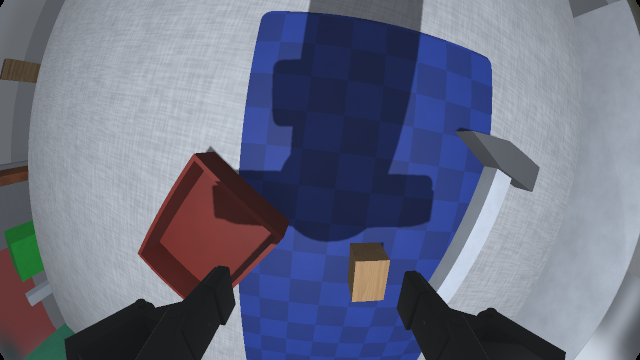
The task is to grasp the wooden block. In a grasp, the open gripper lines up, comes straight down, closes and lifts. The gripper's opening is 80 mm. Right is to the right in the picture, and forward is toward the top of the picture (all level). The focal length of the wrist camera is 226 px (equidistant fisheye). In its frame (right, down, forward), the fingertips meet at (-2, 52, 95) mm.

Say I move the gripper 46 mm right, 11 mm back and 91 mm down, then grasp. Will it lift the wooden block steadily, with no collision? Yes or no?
No

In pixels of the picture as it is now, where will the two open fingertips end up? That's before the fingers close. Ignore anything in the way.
(325, 236) and (414, 235)

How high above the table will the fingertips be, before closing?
24 mm

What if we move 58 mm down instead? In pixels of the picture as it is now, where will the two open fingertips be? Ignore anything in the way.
(261, 239) and (374, 242)

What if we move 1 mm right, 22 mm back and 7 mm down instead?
(245, 311) and (391, 315)

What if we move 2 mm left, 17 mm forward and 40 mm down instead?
(248, 225) and (380, 229)

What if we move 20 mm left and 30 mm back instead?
(209, 323) and (353, 336)

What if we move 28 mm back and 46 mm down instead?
(260, 281) and (374, 284)

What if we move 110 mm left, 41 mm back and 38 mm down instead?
(142, 280) and (222, 300)

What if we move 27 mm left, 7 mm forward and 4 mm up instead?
(179, 271) and (346, 288)

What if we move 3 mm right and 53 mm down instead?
(262, 242) and (379, 245)
